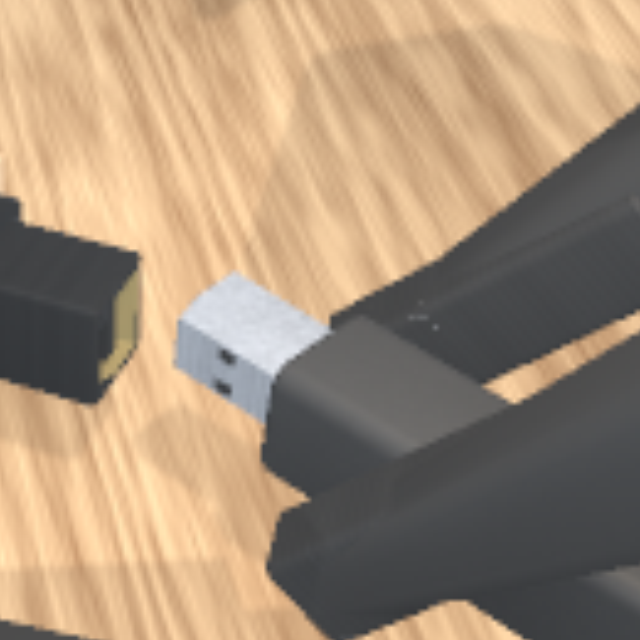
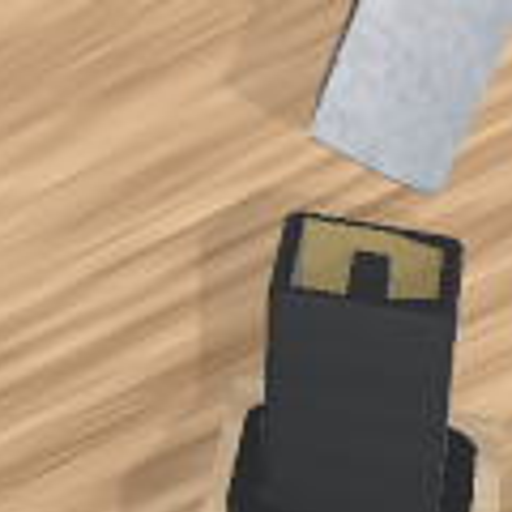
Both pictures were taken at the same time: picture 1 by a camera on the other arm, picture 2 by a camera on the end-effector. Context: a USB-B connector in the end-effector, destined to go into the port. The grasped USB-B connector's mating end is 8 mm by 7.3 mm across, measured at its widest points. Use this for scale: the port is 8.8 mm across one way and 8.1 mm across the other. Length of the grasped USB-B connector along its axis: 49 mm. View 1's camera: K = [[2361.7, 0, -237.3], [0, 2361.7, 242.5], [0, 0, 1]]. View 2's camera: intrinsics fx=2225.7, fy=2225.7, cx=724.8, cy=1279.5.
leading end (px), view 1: [201, 322]
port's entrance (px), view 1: [119, 330]
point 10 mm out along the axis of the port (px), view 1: [223, 359]
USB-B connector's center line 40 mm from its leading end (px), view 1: [593, 566]
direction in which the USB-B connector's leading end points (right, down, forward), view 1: [-0.66, -0.46, 0.60]
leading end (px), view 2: [376, 147]
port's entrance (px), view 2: [369, 262]
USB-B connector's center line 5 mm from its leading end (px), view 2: [413, 58]
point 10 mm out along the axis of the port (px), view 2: [381, 79]
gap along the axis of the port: 8 mm
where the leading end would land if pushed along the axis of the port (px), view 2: [366, 290]
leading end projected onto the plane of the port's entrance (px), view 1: [119, 300]
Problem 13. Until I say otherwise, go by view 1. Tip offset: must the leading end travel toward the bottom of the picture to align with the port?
yes
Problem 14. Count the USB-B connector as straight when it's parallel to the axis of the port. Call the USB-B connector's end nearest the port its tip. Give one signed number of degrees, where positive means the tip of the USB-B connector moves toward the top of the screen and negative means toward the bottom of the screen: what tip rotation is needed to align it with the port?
-15
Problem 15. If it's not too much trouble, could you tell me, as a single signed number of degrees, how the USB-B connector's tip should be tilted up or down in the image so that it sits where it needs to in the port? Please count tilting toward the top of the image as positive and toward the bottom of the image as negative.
-15°
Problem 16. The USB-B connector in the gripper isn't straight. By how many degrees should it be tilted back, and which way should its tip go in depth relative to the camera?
12°, tip toward the camera
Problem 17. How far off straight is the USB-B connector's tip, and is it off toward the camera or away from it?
12°, away from the camera
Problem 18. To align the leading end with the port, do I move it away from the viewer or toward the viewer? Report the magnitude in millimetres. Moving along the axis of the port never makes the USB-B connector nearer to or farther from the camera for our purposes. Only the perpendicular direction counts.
away, 2 mm
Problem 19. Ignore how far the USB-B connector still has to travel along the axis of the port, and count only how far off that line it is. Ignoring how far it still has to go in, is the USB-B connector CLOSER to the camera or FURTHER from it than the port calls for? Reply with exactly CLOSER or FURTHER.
CLOSER
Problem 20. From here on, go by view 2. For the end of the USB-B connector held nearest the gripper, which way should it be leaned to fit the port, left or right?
left
